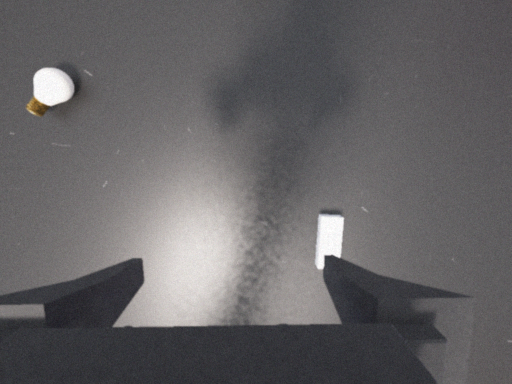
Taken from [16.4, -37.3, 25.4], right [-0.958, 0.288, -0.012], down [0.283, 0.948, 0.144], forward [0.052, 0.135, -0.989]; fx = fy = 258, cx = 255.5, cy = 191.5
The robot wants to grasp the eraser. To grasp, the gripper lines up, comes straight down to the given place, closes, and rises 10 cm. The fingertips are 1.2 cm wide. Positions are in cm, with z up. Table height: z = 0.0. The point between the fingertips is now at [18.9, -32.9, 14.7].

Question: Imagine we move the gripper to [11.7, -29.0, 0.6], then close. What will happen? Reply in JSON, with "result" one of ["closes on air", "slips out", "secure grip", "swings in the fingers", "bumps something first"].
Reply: {"result": "secure grip"}

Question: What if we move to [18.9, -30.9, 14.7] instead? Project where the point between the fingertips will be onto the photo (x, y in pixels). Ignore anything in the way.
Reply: [246, 308]

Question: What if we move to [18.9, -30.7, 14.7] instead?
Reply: [247, 311]

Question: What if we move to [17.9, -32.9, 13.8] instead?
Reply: [255, 253]

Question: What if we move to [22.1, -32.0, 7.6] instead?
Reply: [204, 247]

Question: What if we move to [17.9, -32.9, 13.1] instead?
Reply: [256, 247]

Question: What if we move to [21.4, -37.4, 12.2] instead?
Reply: [166, 179]
